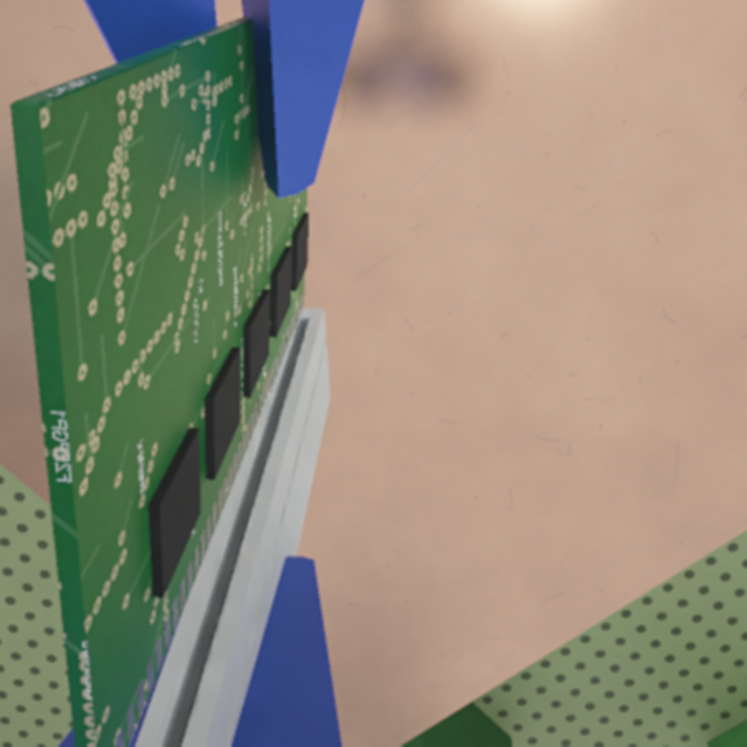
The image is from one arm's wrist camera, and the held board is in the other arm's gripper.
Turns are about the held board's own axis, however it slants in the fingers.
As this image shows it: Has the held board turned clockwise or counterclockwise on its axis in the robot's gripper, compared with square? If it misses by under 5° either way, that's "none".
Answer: Clockwise
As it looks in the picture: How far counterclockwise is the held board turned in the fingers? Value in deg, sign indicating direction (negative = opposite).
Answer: -31
